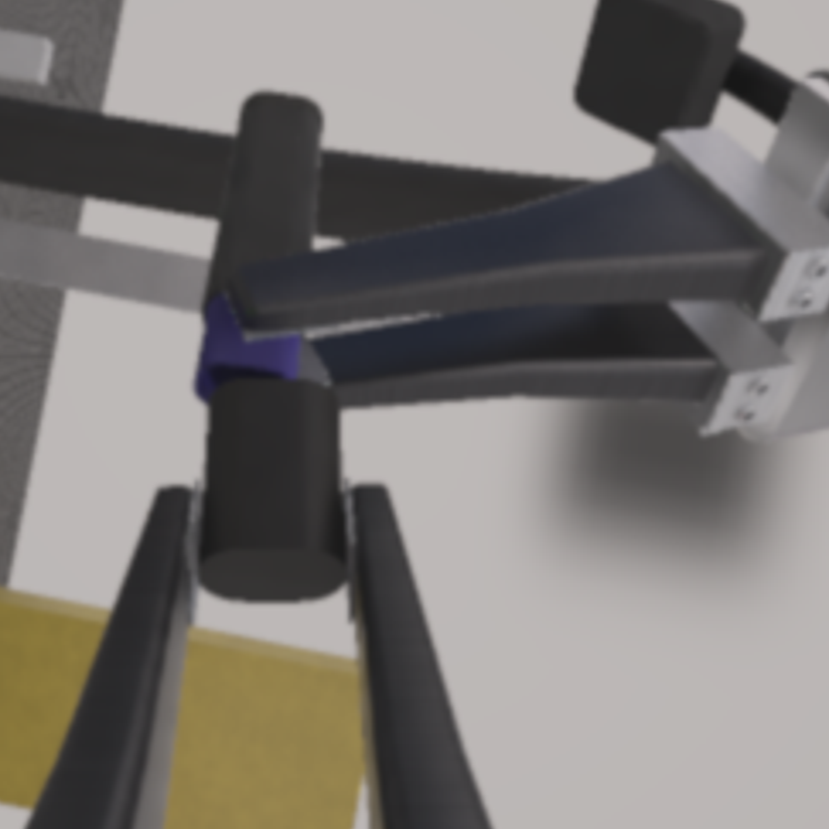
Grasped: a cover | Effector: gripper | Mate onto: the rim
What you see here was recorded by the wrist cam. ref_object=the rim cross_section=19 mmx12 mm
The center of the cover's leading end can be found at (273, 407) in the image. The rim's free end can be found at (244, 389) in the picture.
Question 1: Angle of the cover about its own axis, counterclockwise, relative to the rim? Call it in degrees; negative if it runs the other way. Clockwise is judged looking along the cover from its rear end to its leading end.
6.4
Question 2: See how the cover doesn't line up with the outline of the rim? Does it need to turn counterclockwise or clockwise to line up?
clockwise
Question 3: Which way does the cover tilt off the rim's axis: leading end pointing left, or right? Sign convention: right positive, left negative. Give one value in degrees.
-4.4
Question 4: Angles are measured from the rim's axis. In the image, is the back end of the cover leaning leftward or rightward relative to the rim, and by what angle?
Rightward, 4.4°
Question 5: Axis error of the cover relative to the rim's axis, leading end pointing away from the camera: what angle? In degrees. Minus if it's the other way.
-8.2
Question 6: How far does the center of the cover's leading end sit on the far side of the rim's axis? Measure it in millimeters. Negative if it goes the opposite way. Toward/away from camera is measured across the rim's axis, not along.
-2.8
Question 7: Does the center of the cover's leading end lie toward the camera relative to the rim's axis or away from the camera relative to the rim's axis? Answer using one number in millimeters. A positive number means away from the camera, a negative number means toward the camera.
-2.8
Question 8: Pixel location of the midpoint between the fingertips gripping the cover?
(273, 516)
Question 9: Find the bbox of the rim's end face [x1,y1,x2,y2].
[193, 362, 295, 415]
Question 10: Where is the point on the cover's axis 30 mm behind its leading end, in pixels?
(272, 554)
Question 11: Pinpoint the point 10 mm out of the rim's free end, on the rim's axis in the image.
(239, 427)
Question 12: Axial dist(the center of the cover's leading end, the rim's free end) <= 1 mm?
No
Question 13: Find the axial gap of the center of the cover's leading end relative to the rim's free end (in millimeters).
6.7 mm
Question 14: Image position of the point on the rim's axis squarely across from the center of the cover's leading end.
(240, 414)
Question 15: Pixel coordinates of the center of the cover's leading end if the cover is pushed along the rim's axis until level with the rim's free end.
(276, 381)
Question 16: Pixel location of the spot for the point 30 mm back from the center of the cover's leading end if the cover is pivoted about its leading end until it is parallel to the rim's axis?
(260, 537)
